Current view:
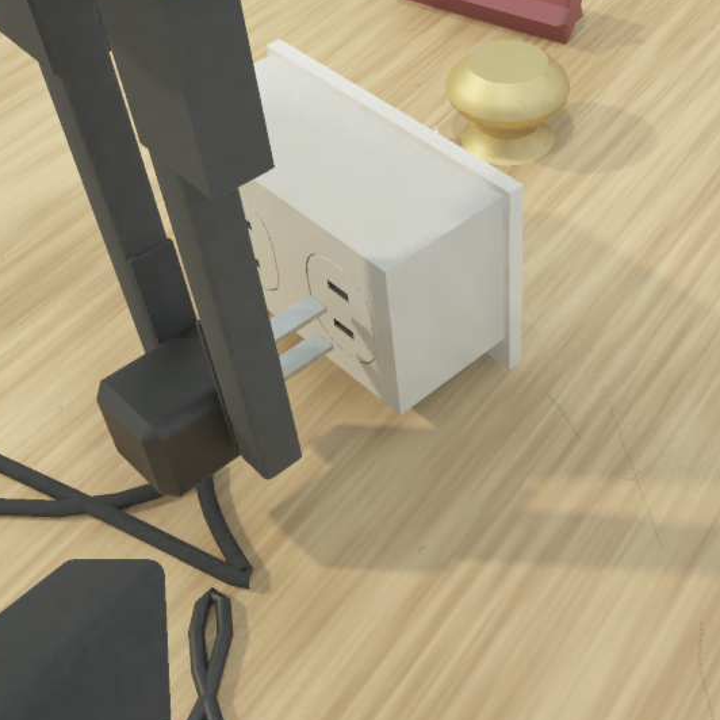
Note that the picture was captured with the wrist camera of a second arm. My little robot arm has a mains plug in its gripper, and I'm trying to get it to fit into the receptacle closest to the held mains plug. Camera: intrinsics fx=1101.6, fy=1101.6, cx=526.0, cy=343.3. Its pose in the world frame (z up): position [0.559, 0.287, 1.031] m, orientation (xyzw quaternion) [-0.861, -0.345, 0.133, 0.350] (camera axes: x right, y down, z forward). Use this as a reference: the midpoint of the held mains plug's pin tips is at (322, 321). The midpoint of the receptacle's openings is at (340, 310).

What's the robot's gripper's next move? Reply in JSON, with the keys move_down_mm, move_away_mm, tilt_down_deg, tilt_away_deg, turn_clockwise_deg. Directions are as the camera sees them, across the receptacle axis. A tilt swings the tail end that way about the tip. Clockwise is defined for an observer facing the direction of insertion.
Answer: {"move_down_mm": 0.1, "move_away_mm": 0.2, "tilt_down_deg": 0, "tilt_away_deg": 0, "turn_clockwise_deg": 0}
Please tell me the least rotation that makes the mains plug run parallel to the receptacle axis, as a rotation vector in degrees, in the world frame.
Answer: [0, 0, 0]
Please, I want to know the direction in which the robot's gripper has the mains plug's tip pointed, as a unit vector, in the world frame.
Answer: [0.00, 1.00, 0.00]
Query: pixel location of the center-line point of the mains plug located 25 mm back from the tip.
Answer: (236, 377)
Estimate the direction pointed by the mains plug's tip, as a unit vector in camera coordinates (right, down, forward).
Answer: [0.69, -0.52, 0.51]
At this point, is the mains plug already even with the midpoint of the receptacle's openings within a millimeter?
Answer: no
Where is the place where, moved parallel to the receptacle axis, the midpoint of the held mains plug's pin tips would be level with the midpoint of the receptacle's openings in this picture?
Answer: (340, 309)
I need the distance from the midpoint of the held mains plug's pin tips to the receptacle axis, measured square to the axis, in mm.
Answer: 0.2
